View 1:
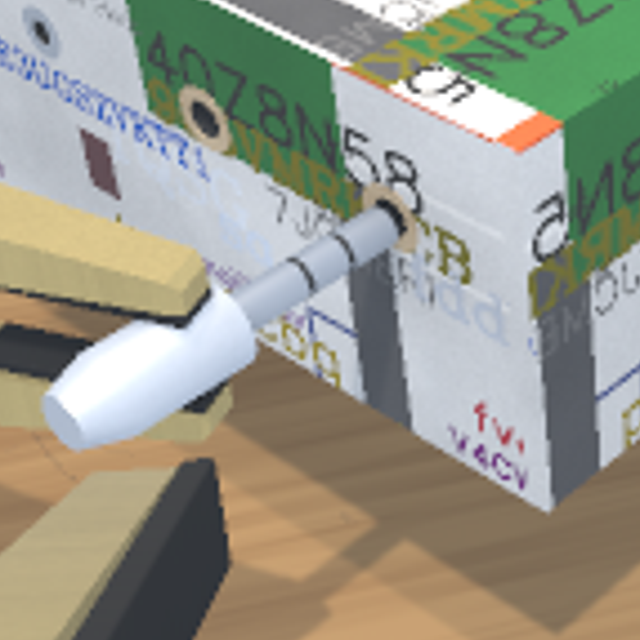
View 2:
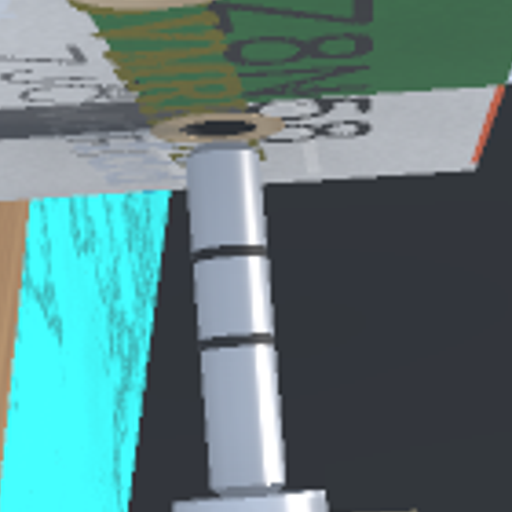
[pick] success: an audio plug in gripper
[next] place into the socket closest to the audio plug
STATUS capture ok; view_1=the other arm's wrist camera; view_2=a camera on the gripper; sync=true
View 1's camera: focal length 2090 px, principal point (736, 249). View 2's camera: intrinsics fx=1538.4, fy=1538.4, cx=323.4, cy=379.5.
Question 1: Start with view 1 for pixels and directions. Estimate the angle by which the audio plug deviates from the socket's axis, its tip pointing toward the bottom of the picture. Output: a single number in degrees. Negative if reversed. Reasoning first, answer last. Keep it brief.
Tip at (386, 223)
50 mm back along its center line: (103, 397)
If it were straight, that would be at (104, 404)
The difference has a component of 5.8 px toward the top of the picture
At about 7.75 px/mm, that's 5.8 / 7.75 = 0.7 mm
Its rear end leans asin(0.7 / 50) = 1° that way, so its tip points toward the bottom of the picture
So: 1
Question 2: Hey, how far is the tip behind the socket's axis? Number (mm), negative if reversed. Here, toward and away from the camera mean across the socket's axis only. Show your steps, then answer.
View 1: tip at (386, 223), socket at (390, 217)
View 2: tip at (221, 146), socket at (218, 128)
Let g be the gap along the axis, d the offset away from view 1's camera, and s the offset downward in view 1
s ≈ 0.4 mm
In view 1 it looks 0.9 mm out along the axis: 0.86 g + 0.51 d = 0.9
In view 2 it looks 0.2 mm across the axis (right is positive): -0.75 d - 0.66 s = 0.2
Solving: g = 1.4 mm, d = -0.6 mm
So: -0.6
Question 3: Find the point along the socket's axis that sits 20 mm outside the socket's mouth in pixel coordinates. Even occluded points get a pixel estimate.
(285, 285)
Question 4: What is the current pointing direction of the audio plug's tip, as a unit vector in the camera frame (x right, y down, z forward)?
[0.63, -0.46, 0.63]
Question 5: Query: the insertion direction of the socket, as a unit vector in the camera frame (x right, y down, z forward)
[0.63, -0.48, 0.62]
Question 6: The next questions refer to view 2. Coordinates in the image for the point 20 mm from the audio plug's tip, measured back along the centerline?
(240, 378)
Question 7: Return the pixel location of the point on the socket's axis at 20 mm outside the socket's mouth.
(231, 362)
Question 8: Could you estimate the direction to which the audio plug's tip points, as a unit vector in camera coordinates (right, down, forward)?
[-0.08, -1.00, 0.05]
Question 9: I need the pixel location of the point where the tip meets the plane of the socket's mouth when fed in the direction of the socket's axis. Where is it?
(220, 130)
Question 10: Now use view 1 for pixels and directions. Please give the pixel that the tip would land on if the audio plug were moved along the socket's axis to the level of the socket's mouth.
(393, 219)
